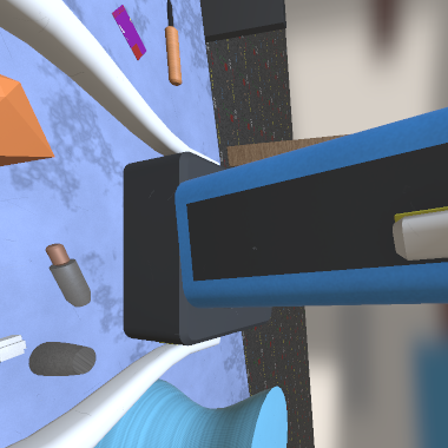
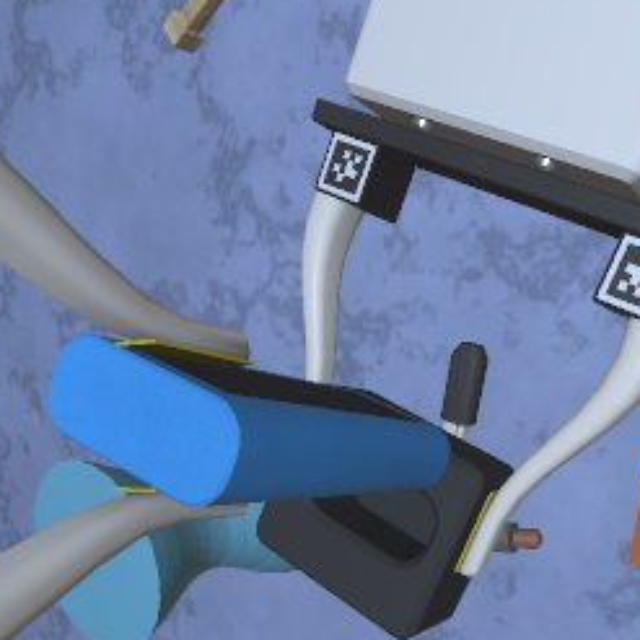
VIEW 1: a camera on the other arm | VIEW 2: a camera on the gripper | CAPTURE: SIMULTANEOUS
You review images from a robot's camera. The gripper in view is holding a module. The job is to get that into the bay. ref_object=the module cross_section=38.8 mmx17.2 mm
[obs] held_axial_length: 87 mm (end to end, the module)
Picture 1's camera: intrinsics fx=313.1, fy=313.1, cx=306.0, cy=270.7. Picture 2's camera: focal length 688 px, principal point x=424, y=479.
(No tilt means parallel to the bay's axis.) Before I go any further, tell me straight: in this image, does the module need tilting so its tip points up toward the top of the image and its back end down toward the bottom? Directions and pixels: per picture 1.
Yes
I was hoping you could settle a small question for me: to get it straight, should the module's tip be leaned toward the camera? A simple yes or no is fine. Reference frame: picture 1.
Yes
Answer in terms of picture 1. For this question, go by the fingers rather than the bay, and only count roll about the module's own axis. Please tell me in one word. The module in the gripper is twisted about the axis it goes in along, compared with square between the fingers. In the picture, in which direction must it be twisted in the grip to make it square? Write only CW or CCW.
CCW
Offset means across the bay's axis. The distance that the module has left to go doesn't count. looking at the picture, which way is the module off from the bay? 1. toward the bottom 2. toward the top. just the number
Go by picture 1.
2
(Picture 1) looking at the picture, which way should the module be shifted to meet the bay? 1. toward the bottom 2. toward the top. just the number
1
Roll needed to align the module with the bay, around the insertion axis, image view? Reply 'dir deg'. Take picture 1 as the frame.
cw 3
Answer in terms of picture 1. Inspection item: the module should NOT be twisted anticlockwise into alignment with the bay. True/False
True
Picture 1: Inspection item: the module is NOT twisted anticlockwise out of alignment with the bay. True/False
False
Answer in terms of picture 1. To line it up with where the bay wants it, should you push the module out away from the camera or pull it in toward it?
Push out
